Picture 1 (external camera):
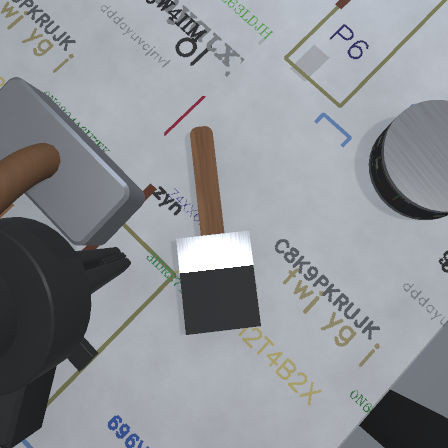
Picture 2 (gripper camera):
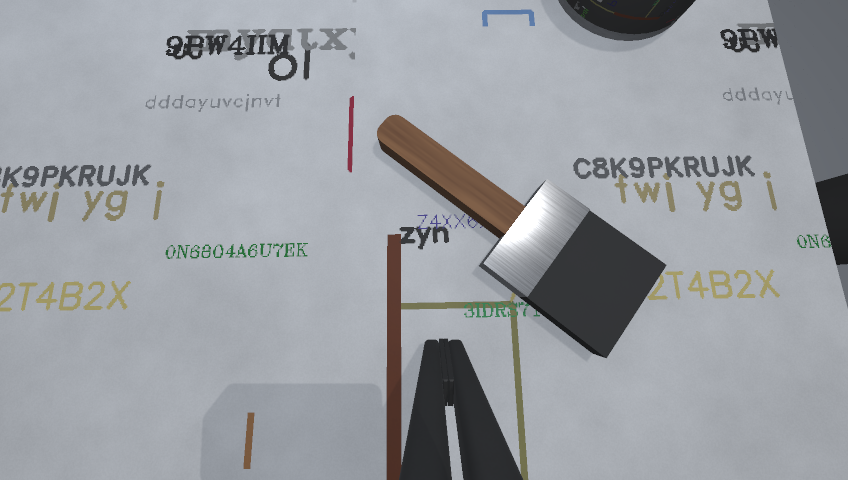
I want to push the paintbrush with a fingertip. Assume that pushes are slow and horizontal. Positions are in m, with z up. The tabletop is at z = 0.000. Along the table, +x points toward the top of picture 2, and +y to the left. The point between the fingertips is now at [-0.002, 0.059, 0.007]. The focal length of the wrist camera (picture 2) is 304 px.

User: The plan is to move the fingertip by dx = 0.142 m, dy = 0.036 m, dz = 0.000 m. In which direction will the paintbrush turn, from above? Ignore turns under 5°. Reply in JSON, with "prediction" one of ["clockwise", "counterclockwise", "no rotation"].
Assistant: {"prediction": "clockwise"}
